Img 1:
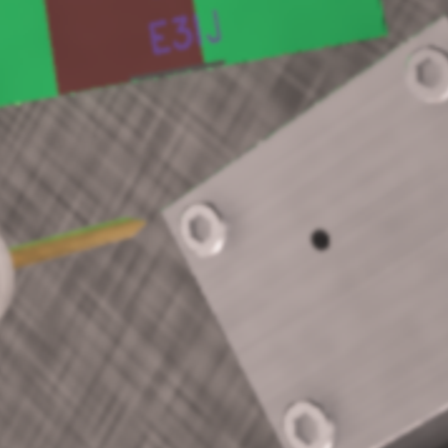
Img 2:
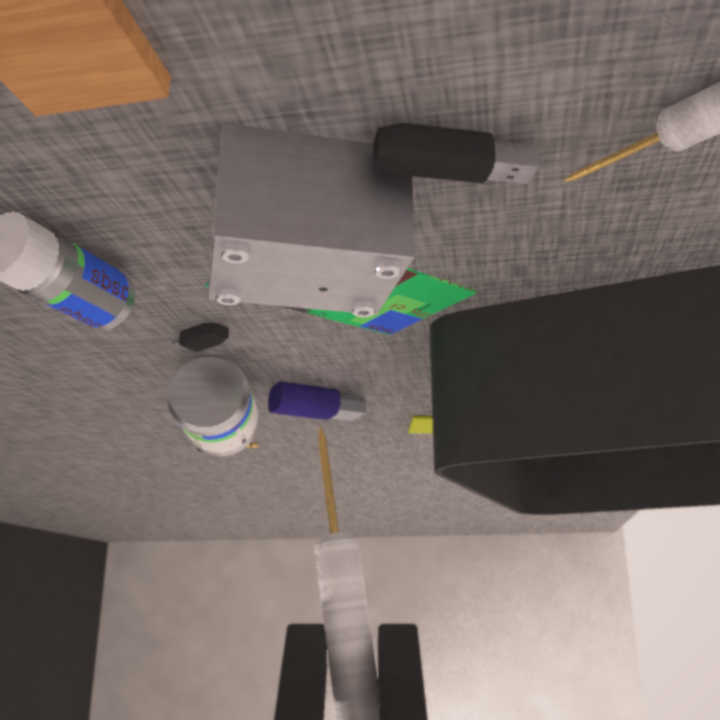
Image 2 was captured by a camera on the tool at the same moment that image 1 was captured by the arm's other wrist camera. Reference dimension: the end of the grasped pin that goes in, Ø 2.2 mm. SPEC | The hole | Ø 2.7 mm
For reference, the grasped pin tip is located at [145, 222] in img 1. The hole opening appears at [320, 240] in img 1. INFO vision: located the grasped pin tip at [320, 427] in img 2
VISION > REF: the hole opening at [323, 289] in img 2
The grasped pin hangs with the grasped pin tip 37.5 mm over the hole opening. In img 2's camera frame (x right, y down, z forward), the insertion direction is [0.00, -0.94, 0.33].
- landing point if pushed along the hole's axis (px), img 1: [301, 214]
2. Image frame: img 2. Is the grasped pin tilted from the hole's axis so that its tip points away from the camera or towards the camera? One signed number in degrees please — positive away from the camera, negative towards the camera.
3
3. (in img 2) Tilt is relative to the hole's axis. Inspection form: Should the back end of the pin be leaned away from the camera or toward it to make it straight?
The back end should be leaned 3° away from the camera.
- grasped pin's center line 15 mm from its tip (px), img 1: [63, 244]
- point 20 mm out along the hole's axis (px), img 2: [321, 358]
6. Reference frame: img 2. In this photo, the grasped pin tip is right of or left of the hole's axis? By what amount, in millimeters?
0.1 mm left
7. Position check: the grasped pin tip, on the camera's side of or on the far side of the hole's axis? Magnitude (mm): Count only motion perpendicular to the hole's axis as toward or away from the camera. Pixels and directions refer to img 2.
3.9 mm to the far side
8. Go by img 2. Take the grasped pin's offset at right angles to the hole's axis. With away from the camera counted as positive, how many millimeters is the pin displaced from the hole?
3.9 mm
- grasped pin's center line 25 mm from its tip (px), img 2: [333, 522]
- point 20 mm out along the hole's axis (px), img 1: [242, 245]
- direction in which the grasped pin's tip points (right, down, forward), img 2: [-0.15, -0.92, 0.36]
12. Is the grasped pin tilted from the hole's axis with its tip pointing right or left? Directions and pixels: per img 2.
left
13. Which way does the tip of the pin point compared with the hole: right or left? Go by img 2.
Left
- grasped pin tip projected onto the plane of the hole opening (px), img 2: [322, 295]
